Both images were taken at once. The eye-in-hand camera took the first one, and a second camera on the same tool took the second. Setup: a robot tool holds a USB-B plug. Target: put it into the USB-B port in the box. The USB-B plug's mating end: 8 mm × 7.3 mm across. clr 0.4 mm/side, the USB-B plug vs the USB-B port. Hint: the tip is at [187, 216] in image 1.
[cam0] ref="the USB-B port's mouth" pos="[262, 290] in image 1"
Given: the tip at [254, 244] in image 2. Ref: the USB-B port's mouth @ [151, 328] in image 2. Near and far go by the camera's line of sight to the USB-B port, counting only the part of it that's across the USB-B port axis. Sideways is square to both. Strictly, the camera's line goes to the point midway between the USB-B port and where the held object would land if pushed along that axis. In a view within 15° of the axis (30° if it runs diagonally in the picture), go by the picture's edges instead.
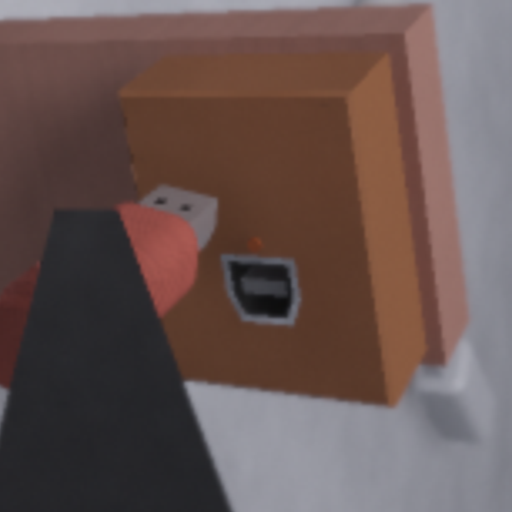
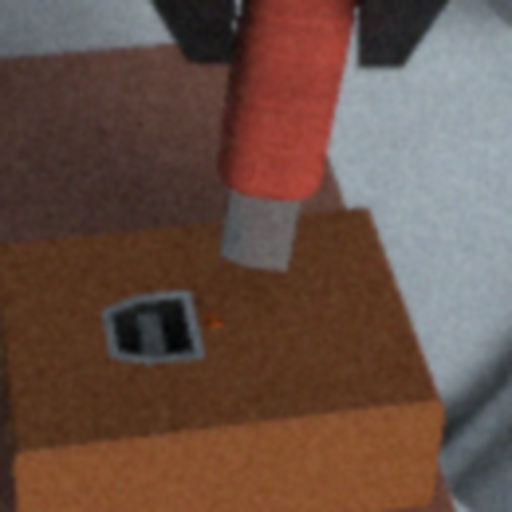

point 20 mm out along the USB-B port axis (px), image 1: [202, 365]
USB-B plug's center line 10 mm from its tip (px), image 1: [157, 242]
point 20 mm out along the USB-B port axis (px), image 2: [148, 185]
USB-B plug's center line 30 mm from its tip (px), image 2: [293, 24]
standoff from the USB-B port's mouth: 4.4 mm
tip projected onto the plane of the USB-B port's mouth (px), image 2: [253, 273]
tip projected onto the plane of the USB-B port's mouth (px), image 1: [201, 202]
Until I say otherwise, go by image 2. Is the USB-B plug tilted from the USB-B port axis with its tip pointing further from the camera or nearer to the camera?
further
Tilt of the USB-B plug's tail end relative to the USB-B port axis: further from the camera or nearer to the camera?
nearer
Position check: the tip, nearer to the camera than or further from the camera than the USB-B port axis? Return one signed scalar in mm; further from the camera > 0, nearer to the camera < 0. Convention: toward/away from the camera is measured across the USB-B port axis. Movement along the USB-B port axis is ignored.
9.0
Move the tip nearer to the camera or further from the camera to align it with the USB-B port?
nearer
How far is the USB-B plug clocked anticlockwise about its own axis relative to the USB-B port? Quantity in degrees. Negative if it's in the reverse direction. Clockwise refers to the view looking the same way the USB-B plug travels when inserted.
-13
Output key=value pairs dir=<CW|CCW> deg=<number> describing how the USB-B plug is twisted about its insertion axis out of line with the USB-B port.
dir=CW deg=13
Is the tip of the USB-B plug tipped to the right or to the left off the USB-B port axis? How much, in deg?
left, 6 degrees
